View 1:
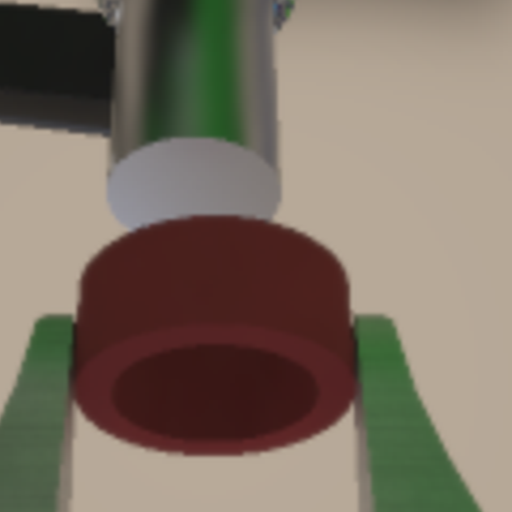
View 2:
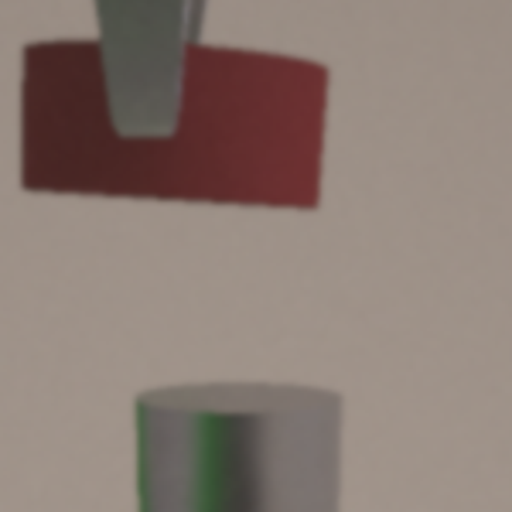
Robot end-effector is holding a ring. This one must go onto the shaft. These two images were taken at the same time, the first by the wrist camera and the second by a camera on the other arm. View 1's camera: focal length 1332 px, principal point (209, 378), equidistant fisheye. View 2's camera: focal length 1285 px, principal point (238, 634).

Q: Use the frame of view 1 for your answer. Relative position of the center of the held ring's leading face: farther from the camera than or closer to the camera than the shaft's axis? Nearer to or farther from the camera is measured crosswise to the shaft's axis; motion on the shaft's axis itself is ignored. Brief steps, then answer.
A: View 1: leading end at (213, 291), shaft at (193, 195)
View 2: leading end at (171, 200), shaft at (238, 396)
Let g be the gap along the axis, d the offset away from view 1's camera, and s the offset to the right in view 1
s ≈ 2.0 mm
In view 1 it looks 8.7 mm out along the axis: 0.77 g + 0.64 d - 0.01 s = 8.7
In view 2 it looks -5.6 mm across the axis (right is positive): 1.0 d + 0.01 s = -5.6
Solving: g = 16.0 mm, d = -5.6 mm
Final answer: Closer
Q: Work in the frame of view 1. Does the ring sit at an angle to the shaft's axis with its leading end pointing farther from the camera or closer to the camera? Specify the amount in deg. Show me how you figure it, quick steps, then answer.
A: If it were straight, the ring would be seen about 55° from end-on
It's seen about 58° from end-on
Its rear end leans 58 - 55 = 3° farther from the camera, so its leading end points closer to the camera
Final answer: 3 degrees closer
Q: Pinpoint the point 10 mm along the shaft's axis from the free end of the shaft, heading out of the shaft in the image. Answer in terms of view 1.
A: (193, 275)
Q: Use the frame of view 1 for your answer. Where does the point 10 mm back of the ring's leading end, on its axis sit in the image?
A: (214, 389)
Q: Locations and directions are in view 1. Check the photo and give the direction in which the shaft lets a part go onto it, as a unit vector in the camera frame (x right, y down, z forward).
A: [0.00, -0.85, 0.53]
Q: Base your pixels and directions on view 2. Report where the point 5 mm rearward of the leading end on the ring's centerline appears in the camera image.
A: (173, 136)
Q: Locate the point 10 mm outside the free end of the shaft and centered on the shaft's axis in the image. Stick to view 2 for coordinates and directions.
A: (238, 275)
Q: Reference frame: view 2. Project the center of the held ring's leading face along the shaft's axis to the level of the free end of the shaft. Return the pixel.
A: (174, 393)
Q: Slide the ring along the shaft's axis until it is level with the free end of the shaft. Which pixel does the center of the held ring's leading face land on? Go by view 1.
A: (213, 159)
